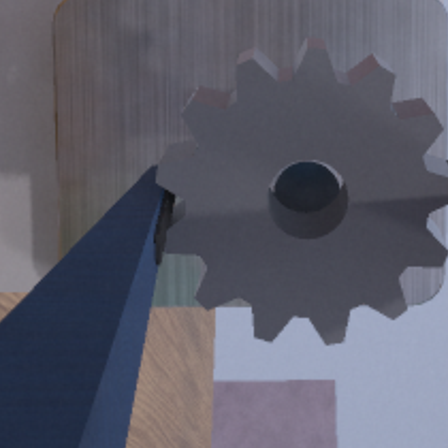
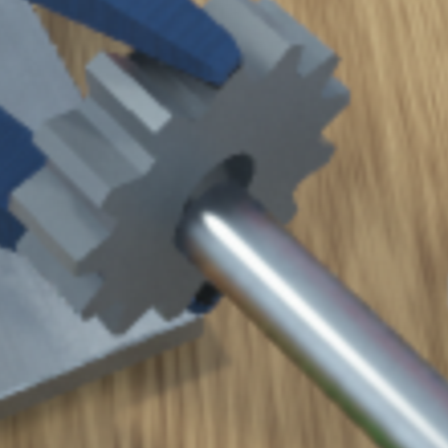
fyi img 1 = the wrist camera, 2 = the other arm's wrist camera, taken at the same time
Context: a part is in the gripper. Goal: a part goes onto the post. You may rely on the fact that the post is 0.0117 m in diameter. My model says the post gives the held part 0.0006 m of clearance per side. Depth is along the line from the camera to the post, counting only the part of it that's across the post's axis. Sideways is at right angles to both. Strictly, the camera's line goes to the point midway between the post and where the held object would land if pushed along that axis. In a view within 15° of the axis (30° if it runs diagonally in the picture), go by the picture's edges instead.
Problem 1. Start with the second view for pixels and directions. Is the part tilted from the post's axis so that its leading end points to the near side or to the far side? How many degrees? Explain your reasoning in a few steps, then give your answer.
Leading end at (218, 192)
10 mm back along its center line: (170, 146)
If it were straight, that would be at (170, 146)
The difference has a component of 0.0 px to the far side
At about 3.48 px/mm, that's 0.0 / 3.48 = 0.0 mm
Its rear end leans asin(0.0 / 10) = 0° that way
=> 0 degrees

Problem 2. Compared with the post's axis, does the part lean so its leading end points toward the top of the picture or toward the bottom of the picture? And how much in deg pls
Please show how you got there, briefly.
Leading end at (218, 192)
10 mm back along its center line: (170, 146)
If it were straight, that would be at (170, 146)
The difference has a component of 0.0 px toward the top of the picture
At about 7.48 px/mm, that's 0.0 / 7.48 = 0.0 mm
Its rear end leans asin(0.0 / 10) = 0° that way
=> 0 degrees

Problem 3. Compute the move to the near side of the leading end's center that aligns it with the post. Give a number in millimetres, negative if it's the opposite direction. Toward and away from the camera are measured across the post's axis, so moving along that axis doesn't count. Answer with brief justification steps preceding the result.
The second view: leading end at (218, 192), post at (208, 215)
The first view: leading end at (305, 176), post at (307, 194)
Let g be the gap along the axis, d the offset away from the second view's camera, and s the offset downward in the second view
s ≈ -3.2 mm
In the second view it looks 1.1 mm out along the axis: 0.9 g - 0.44 d = 1.1
In the first view it looks 0.0 mm across the axis (right is positive): -0.86 d - 0.52 s = 0.0
Solving: g = 2.2 mm, d = 1.9 mm
=> 1.9
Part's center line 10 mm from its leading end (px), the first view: (307, 193)
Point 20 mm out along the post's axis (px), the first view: (309, 231)
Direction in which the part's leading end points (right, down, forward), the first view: [-0.01, -0.10, 0.99]
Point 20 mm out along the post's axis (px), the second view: (113, 123)
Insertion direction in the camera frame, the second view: [0.69, 0.54, -0.49]
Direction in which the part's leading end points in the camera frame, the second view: [0.69, 0.54, -0.49]
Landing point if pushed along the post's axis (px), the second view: (229, 201)
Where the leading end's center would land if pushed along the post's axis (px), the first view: (305, 173)
